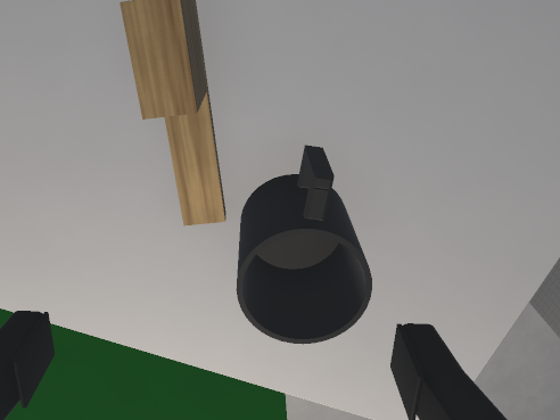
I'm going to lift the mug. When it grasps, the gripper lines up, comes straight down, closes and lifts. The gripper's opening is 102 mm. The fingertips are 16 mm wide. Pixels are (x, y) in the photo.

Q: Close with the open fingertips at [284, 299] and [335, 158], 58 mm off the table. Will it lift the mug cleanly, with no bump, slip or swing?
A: No.
